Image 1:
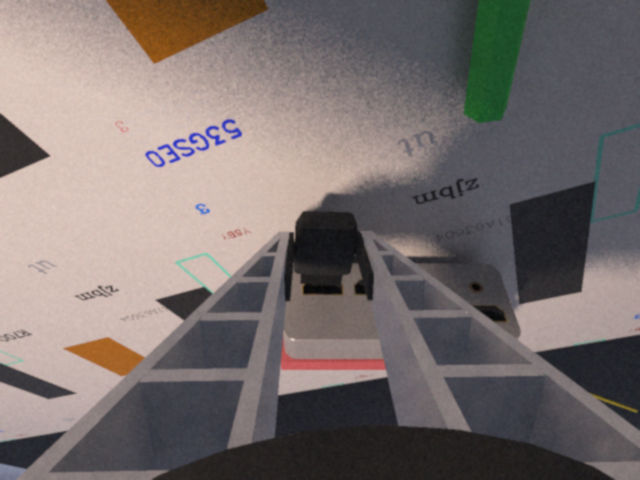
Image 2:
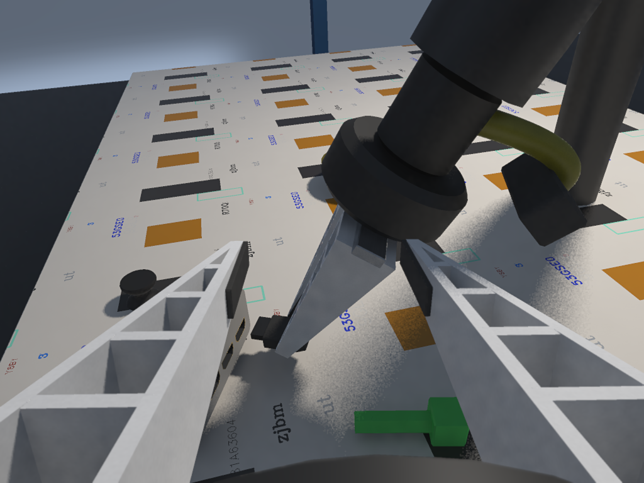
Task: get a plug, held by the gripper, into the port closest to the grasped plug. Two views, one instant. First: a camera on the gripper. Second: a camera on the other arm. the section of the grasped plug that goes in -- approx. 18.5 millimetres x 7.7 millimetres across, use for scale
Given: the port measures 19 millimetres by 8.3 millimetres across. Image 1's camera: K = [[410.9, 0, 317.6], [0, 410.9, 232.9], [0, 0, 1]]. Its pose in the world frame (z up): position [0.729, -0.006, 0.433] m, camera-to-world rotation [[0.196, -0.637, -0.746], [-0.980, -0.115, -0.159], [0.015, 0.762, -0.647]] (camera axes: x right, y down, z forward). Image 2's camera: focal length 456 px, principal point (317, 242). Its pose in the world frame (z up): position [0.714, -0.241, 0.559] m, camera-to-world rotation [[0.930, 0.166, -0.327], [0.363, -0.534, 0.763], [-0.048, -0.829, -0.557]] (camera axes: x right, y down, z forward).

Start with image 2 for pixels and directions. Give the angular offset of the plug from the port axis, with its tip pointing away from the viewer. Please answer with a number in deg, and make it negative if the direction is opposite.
2
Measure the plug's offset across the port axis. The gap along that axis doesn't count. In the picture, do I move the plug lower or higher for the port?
Move it lower in the picture.
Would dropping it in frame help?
Yes
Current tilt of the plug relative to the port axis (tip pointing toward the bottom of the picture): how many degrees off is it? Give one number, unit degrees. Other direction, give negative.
-1
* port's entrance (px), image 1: (322, 287)
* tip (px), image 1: (320, 277)
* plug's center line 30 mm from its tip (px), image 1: (325, 236)
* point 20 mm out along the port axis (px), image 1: (324, 262)
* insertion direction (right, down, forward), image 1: [-0.03, 0.65, 0.76]
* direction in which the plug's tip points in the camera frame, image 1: [-0.07, 0.64, 0.77]
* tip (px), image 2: (255, 328)
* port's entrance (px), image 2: (240, 330)
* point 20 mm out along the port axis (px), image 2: (266, 333)
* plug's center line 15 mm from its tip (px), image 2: (275, 331)
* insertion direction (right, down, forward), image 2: [-0.98, -0.07, 0.19]
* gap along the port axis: 11.1 mm
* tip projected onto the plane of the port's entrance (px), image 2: (240, 327)
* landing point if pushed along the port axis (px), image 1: (319, 290)
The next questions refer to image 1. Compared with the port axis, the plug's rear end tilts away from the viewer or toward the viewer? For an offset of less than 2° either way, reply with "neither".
neither
